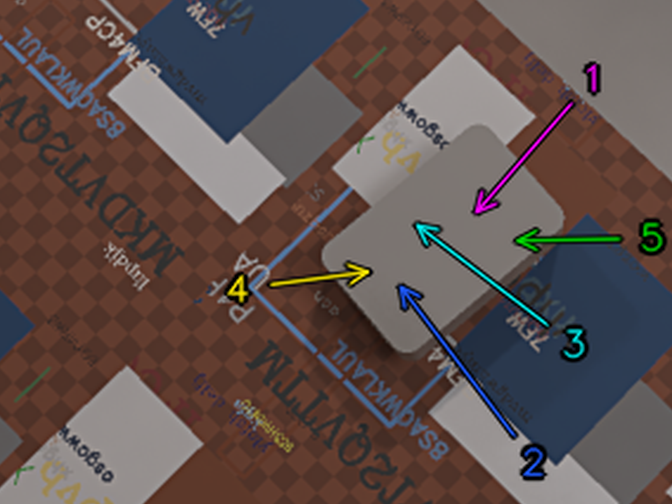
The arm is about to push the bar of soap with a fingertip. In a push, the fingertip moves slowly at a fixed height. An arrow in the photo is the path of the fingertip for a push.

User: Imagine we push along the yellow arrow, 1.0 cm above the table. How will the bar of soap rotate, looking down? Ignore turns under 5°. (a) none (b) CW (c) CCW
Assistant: a
